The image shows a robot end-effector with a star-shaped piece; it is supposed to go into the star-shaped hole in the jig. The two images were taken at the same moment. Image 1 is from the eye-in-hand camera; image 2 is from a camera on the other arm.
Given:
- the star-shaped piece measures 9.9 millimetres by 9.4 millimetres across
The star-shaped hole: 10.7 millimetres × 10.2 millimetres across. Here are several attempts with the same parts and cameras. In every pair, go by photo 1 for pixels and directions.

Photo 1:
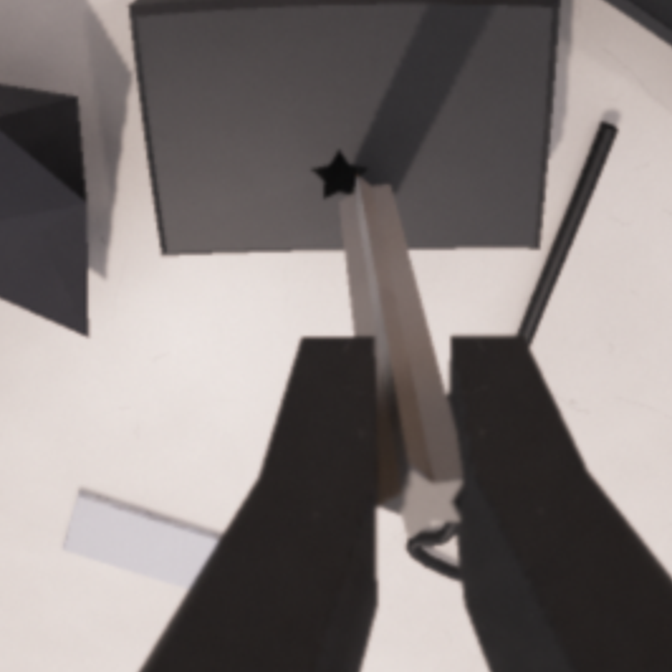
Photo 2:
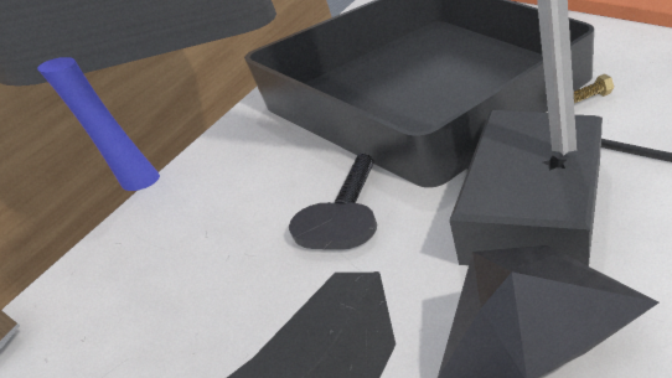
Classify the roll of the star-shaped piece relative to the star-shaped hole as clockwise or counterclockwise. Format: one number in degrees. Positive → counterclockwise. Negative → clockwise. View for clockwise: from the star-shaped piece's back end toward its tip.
18
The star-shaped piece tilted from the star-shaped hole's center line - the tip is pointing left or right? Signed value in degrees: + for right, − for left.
-3
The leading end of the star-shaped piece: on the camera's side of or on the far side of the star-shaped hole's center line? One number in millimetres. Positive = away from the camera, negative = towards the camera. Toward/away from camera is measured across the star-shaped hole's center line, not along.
3.2
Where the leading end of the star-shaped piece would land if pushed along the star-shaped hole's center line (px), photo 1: [367, 192]

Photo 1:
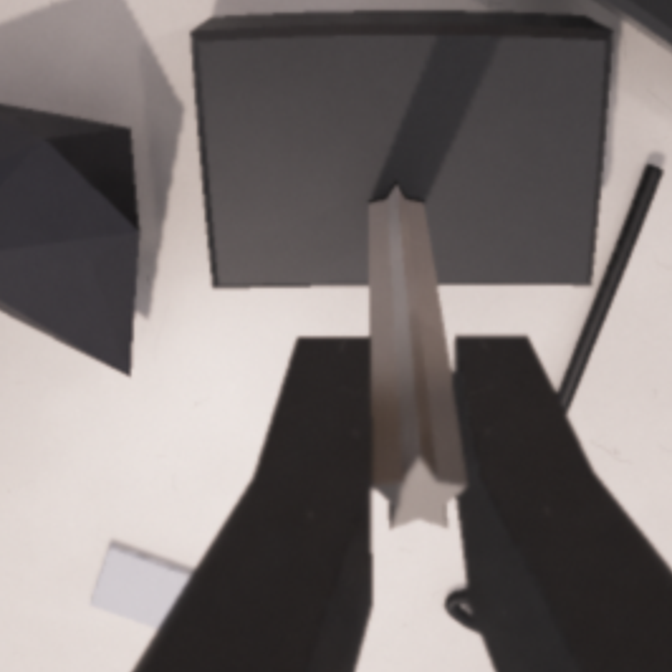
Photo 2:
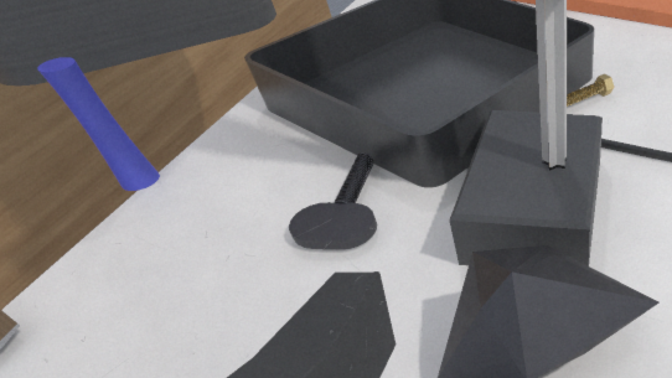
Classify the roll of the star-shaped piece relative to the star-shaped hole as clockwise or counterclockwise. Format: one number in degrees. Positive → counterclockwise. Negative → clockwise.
0
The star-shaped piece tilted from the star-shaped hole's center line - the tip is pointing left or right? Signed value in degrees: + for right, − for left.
0
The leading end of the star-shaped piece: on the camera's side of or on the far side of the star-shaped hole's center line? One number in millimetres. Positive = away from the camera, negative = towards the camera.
0.0
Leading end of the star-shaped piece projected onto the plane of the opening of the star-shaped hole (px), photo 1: [396, 209]

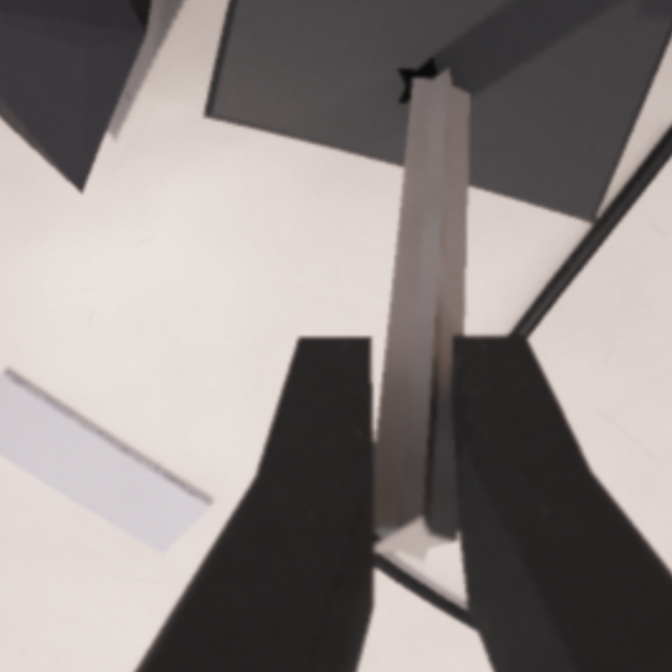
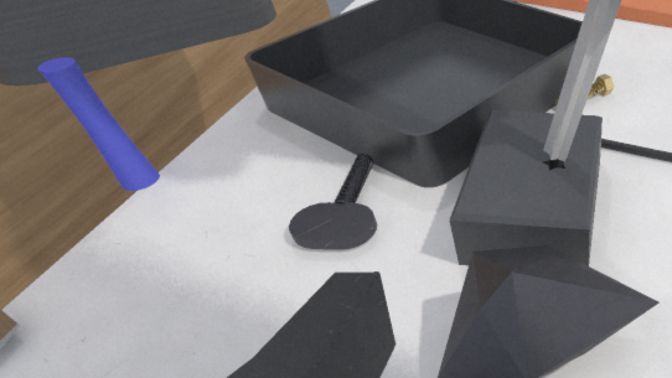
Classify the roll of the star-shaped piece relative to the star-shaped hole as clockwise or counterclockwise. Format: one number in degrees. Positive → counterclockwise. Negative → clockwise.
1
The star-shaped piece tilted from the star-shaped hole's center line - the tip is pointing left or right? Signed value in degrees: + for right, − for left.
7
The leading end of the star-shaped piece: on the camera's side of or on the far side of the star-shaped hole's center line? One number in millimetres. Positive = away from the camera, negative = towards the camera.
1.0
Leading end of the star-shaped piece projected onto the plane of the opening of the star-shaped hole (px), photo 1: [438, 89]
